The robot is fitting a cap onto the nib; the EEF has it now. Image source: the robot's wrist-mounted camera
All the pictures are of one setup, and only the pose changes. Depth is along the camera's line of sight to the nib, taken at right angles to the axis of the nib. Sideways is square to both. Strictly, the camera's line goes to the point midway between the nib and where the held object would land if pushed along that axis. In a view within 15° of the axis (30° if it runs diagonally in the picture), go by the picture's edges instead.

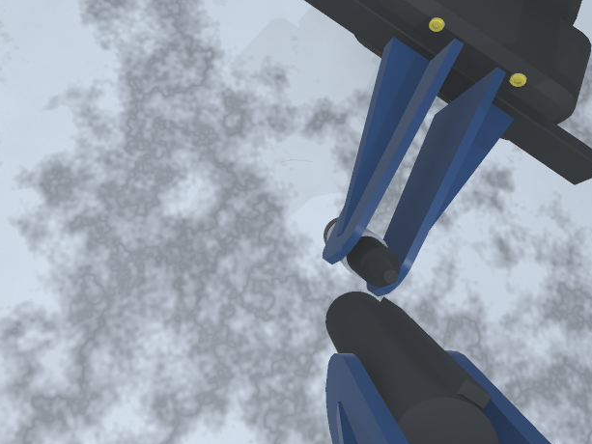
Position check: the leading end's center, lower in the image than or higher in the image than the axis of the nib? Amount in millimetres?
Lower, 10.8 mm
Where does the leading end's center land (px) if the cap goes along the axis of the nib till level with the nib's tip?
[355, 320]
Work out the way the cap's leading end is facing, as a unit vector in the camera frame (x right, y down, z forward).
[0.05, -0.03, 1.00]
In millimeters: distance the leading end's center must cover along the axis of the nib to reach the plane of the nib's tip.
0.8 mm

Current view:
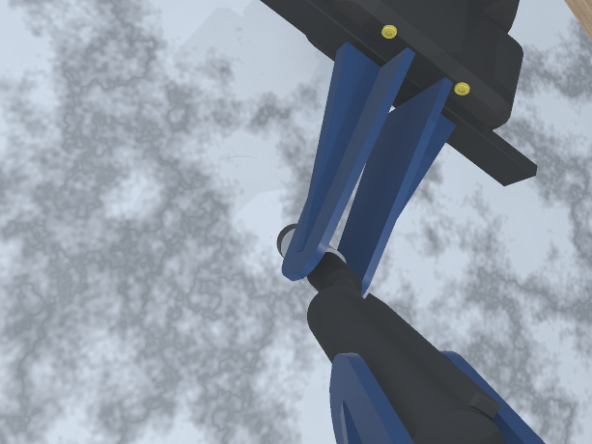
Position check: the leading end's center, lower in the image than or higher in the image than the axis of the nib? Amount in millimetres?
Lower, 2.9 mm
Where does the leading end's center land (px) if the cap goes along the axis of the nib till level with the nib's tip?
[336, 313]
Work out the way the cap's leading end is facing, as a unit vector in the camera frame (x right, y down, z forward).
[-0.08, -0.09, 0.99]
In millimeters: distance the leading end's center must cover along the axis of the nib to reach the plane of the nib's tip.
0.3 mm

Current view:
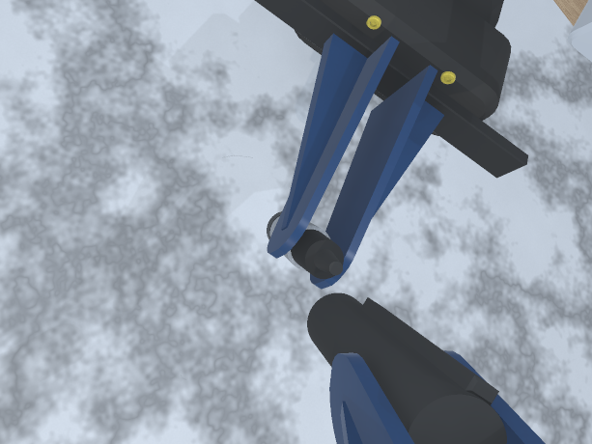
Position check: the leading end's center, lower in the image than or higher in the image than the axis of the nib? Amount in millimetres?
Lower, 13.0 mm
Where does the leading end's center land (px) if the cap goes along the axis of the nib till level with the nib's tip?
[335, 320]
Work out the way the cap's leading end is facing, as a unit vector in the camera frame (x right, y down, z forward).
[-0.08, -0.01, 1.00]
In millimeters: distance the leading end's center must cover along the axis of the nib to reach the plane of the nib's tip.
1.3 mm

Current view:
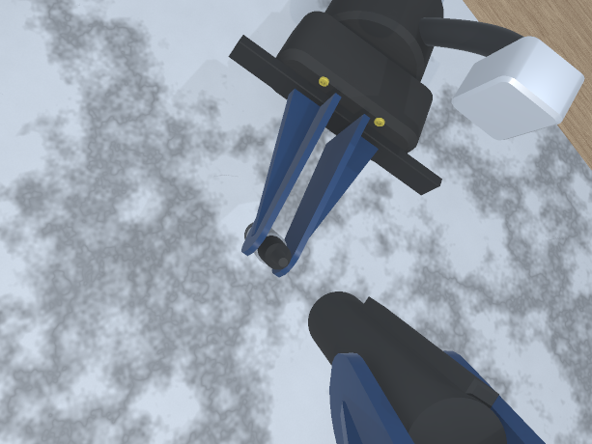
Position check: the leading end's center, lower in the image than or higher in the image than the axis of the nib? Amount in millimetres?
0.0 mm
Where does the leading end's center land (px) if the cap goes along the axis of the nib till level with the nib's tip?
[283, 262]
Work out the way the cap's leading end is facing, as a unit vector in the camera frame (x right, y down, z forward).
[-0.07, -0.03, 1.00]
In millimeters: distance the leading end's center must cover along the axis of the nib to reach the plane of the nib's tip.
63.6 mm

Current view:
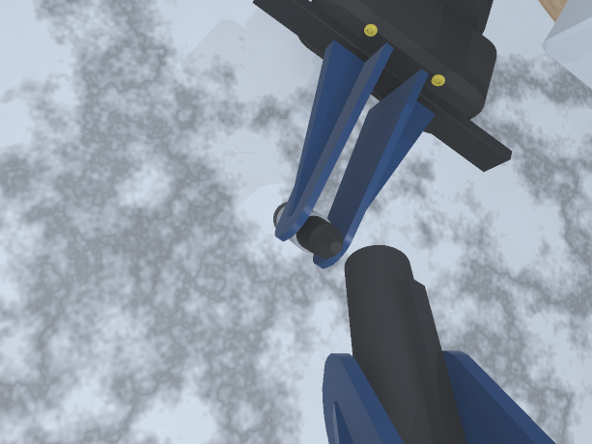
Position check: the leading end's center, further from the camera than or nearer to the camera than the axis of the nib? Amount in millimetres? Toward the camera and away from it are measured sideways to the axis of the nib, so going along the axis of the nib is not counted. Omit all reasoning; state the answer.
Further, 1.5 mm
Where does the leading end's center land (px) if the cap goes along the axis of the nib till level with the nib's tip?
[342, 247]
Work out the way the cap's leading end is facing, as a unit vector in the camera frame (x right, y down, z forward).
[0.14, -0.56, 0.82]
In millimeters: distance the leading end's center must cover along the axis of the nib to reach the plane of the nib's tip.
24.3 mm

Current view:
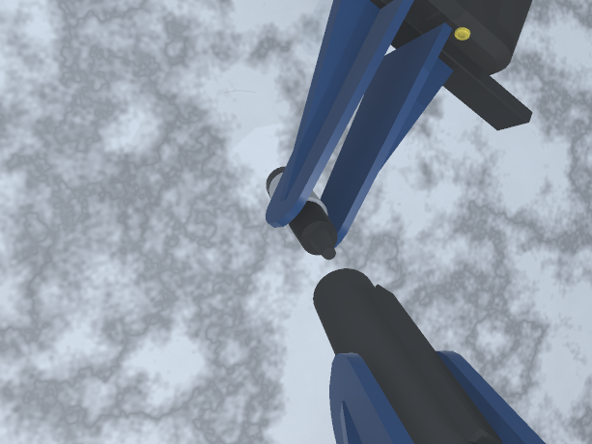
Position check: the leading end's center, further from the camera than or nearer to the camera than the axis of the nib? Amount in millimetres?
Further, 4.6 mm
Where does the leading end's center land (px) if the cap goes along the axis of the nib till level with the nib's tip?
[329, 271]
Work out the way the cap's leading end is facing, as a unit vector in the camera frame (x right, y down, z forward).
[-0.04, -0.27, 0.96]
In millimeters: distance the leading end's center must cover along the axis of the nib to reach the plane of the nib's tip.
11.9 mm

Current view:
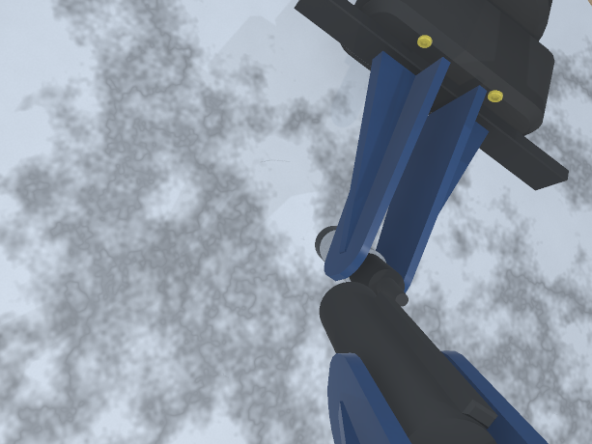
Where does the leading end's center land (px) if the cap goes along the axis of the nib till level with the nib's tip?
[340, 300]
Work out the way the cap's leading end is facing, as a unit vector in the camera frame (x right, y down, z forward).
[0.00, -0.13, 0.99]
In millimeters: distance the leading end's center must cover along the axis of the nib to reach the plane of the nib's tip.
6.7 mm

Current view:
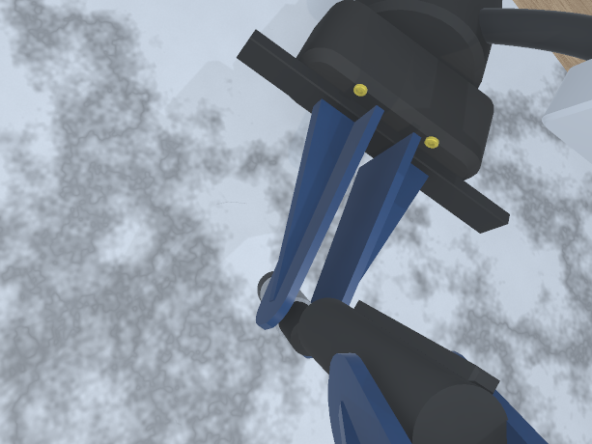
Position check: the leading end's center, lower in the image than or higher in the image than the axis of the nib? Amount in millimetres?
Higher, 9.1 mm
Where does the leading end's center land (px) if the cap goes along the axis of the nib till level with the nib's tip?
[317, 316]
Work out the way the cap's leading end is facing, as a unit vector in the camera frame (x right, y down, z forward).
[-0.14, 0.03, 0.99]
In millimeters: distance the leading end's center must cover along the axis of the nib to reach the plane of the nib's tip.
8.2 mm
